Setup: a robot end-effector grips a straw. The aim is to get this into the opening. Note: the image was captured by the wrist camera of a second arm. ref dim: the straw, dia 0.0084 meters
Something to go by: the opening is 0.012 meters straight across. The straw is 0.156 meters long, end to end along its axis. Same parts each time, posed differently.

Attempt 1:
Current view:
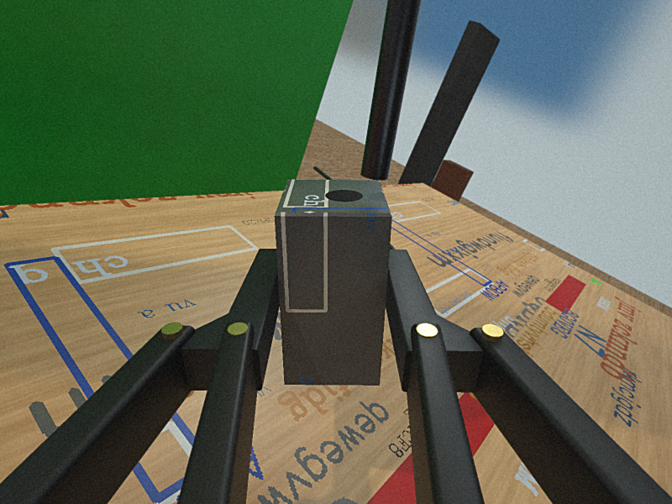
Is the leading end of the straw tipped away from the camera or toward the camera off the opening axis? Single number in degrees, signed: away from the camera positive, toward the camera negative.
-0.8
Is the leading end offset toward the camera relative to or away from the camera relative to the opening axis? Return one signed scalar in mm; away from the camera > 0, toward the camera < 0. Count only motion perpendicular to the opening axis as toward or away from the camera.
-2.8

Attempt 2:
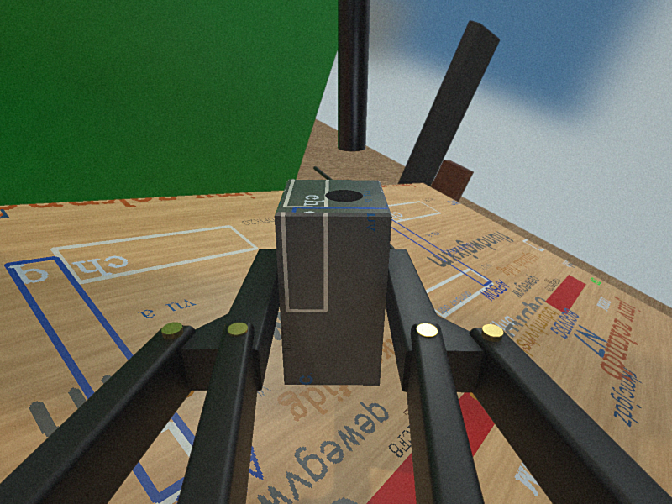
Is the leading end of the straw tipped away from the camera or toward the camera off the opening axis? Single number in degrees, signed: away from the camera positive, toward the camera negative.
1.5
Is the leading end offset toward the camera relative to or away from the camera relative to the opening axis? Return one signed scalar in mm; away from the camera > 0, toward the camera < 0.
-0.4

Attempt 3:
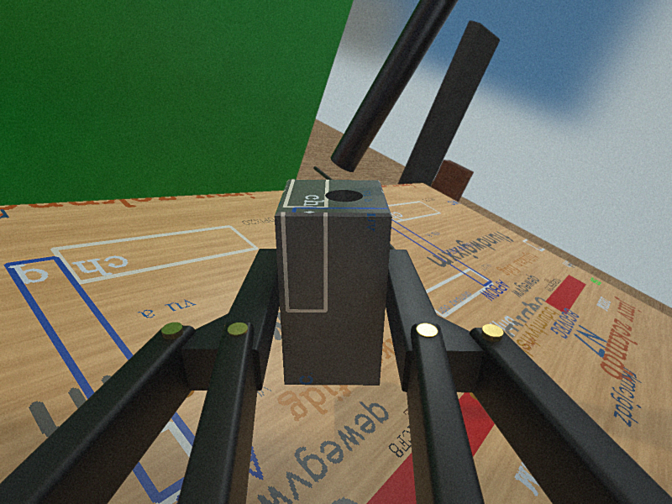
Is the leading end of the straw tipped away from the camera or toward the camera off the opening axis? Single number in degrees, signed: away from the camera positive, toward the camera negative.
5.1
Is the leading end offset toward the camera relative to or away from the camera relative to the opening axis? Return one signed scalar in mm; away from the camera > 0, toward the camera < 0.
0.2

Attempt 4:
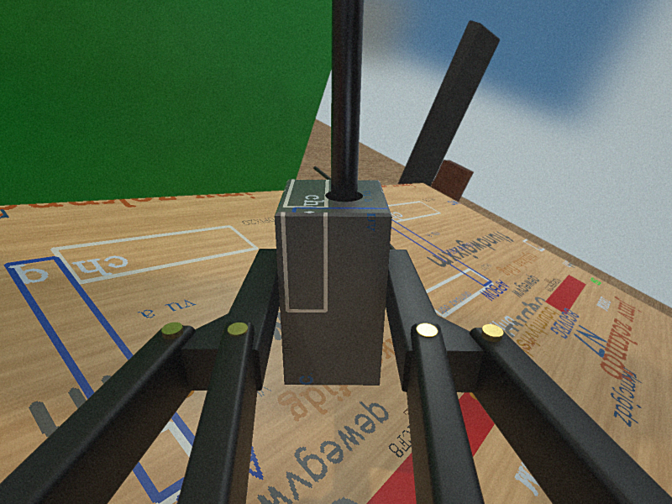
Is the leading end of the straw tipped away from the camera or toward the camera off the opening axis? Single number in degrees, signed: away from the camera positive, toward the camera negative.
0.0
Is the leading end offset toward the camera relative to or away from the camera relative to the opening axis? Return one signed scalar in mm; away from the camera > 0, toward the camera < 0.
0.0

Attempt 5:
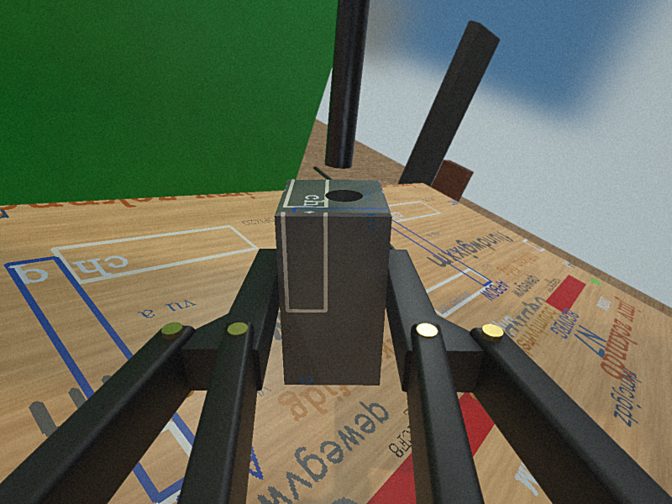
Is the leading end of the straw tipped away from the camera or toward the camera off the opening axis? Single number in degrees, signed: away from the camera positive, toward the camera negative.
-1.3
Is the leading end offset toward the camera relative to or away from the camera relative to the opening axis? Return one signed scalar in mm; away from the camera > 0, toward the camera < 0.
-1.3
